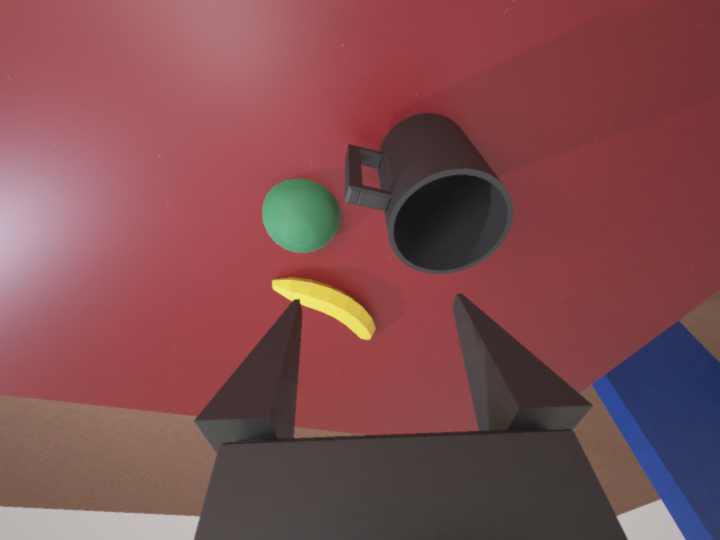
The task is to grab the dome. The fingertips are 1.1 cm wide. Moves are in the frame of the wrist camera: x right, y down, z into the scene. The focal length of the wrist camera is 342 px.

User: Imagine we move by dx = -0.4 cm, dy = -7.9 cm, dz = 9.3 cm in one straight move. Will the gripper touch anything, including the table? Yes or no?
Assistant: No

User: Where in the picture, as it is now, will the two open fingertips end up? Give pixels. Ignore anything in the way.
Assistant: [317, 185] and [414, 182]
